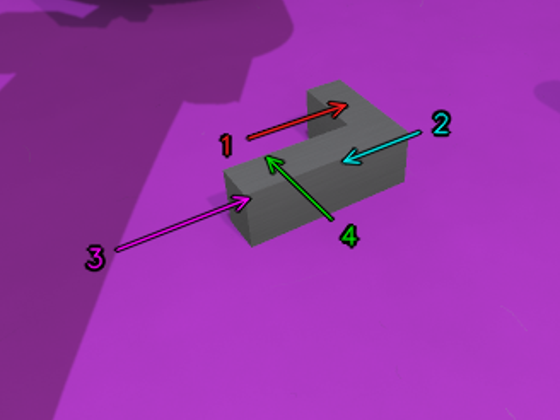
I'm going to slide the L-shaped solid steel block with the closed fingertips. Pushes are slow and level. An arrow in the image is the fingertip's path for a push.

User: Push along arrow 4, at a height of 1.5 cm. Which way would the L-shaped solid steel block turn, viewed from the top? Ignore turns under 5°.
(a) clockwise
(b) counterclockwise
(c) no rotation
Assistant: a
